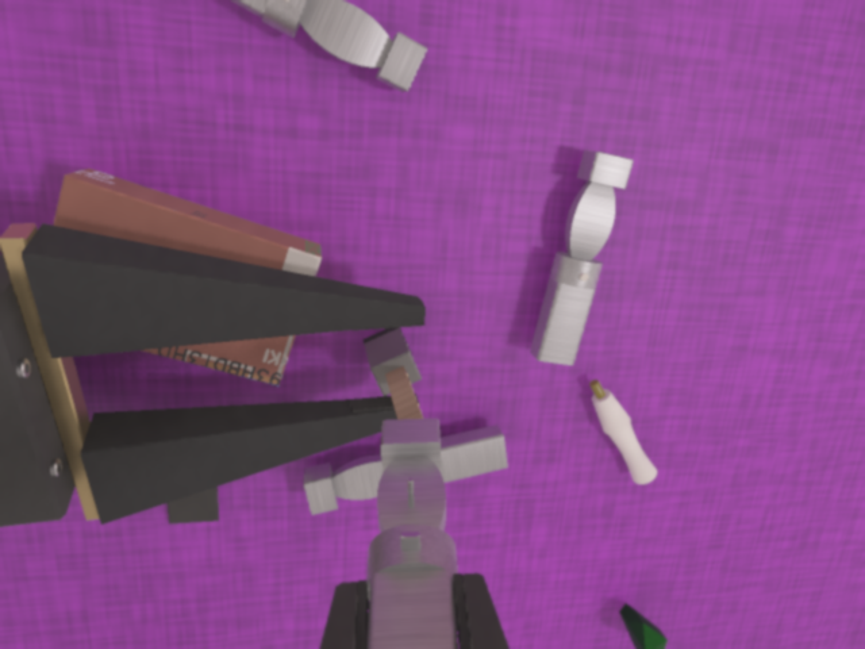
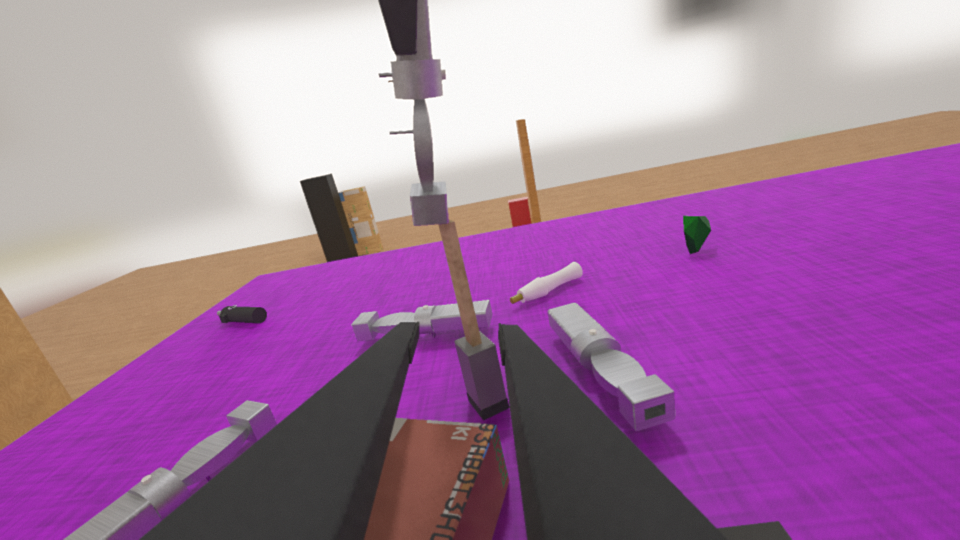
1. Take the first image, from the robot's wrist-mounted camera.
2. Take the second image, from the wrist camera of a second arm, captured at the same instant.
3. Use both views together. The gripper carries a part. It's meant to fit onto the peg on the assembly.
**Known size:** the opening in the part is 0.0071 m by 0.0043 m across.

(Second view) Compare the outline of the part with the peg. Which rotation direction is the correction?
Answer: Counterclockwise
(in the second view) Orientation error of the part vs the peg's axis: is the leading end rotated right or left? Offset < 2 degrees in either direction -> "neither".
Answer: left
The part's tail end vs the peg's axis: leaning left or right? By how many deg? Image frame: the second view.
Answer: right, 8 degrees
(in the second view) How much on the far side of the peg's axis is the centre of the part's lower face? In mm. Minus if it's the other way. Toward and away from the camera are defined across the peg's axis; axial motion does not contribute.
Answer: -2.1
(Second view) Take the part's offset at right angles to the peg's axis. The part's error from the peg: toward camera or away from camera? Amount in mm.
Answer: Toward camera, 2.1 mm.
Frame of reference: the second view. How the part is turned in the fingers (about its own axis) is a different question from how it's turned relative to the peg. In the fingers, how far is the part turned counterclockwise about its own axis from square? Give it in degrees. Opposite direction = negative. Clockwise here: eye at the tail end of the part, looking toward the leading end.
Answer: 0
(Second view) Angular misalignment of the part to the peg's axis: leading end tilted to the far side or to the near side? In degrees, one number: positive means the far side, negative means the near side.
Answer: 9
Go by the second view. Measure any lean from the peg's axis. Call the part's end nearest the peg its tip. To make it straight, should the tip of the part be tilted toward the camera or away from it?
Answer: The tip should be tilted 9° toward the camera.
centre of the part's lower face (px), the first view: [411, 436]
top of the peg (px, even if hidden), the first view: [419, 444]
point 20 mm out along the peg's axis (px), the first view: [433, 488]
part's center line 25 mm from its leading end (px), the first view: [411, 508]
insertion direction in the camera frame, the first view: [-0.19, -0.31, 0.93]
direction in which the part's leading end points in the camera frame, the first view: [-0.04, -0.45, 0.89]
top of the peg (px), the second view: [446, 221]
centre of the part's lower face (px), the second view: [431, 217]
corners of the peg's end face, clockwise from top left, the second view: [437, 222], [447, 219], [454, 221], [444, 224]
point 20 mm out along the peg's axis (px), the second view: [431, 161]
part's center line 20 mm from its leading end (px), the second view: [425, 155]
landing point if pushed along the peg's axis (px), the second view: [433, 225]
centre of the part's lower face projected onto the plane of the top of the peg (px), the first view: [409, 431]
